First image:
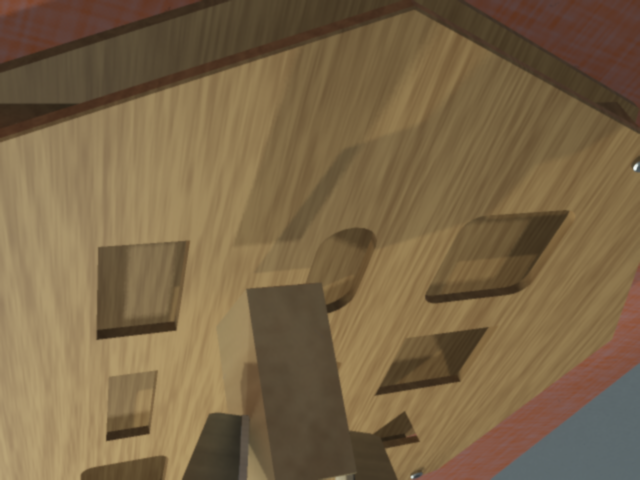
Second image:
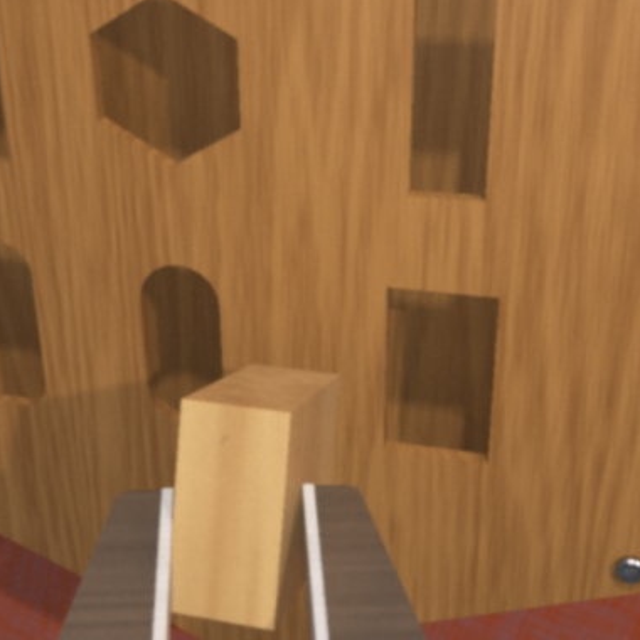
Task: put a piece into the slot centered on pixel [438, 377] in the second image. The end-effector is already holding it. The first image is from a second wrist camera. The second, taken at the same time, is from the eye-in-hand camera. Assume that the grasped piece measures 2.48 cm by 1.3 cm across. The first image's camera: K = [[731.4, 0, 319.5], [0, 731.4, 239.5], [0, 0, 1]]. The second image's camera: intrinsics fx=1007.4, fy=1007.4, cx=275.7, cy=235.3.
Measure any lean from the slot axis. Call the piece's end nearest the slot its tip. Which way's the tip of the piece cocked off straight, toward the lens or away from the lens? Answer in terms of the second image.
Away
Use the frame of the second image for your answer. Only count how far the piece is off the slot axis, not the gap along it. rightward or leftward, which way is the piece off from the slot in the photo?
leftward
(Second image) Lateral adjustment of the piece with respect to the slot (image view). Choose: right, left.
Right
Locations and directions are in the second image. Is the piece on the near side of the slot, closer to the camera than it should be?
No
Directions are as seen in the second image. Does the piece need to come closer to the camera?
Yes.
